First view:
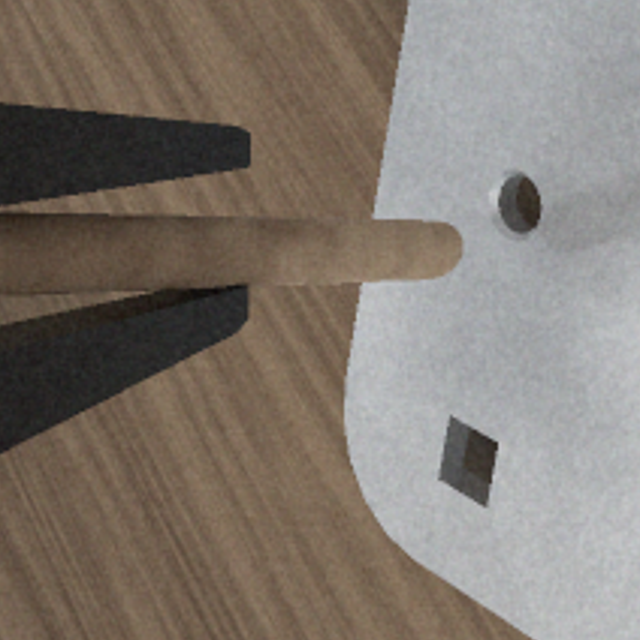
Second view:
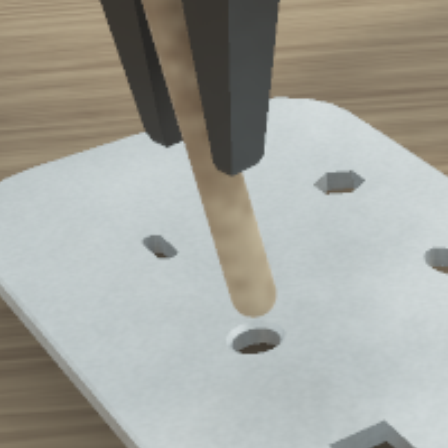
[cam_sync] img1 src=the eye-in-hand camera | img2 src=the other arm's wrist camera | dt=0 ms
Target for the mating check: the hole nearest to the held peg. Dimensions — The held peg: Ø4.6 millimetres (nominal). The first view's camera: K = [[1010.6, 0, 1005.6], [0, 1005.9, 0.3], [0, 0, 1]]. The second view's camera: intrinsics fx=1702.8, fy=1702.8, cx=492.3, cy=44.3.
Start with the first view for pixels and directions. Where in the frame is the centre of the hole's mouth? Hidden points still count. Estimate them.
[514, 205]

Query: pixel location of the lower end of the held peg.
[456, 249]

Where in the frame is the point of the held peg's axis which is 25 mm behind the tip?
[87, 253]

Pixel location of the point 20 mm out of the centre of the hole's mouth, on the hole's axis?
[265, 262]

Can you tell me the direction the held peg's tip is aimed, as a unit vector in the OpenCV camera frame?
[0.40, 0.21, 0.89]

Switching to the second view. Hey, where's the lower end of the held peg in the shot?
[259, 314]

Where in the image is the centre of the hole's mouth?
[255, 337]

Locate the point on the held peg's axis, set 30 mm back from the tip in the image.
[177, 37]

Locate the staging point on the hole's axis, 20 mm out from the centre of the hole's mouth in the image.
[233, 166]

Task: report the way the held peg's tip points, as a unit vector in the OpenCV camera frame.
[0.23, 0.94, 0.27]

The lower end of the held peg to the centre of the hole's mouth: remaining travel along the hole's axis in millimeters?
5 mm

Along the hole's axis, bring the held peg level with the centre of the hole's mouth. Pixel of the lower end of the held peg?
[264, 352]

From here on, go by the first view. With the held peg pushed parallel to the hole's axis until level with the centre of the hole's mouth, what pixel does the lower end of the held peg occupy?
[503, 237]

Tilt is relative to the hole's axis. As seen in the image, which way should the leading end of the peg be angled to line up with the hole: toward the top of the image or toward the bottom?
top

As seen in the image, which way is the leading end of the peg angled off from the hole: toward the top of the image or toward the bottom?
bottom

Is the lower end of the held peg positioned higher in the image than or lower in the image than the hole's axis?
lower

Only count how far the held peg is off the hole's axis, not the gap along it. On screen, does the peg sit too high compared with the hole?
No

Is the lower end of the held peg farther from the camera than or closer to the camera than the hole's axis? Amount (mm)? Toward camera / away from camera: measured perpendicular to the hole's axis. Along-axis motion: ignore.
farther, 2 mm

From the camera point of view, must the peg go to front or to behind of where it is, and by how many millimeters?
To front, 2 mm
